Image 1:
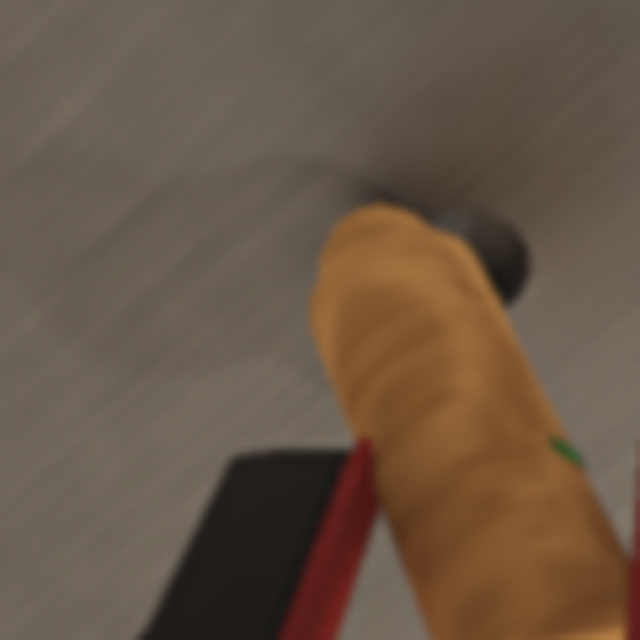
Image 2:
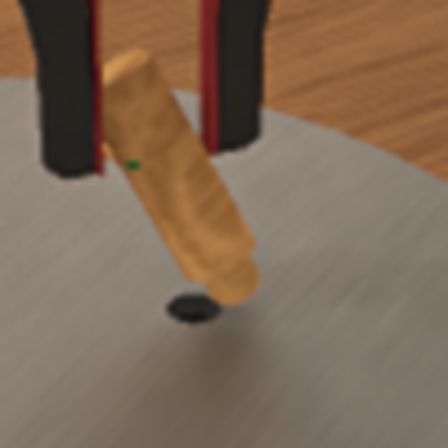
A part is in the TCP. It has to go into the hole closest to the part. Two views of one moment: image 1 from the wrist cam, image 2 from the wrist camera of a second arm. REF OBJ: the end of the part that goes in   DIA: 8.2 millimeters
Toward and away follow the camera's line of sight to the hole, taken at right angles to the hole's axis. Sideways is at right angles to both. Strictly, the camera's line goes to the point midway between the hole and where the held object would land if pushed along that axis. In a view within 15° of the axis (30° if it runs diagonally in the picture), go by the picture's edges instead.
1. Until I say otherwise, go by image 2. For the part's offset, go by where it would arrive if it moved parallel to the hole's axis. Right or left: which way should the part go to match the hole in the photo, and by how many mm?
Left, 7 mm

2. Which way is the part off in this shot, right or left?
It's off to the right.

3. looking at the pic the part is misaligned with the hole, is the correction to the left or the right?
to the left

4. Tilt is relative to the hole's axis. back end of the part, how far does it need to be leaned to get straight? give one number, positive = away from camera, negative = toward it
-7°

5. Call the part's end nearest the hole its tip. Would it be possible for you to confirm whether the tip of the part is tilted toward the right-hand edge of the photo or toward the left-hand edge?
It is tilted toward the right-hand edge.

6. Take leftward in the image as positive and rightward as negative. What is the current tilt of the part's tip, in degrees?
-28°

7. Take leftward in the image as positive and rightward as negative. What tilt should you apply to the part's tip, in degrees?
28°
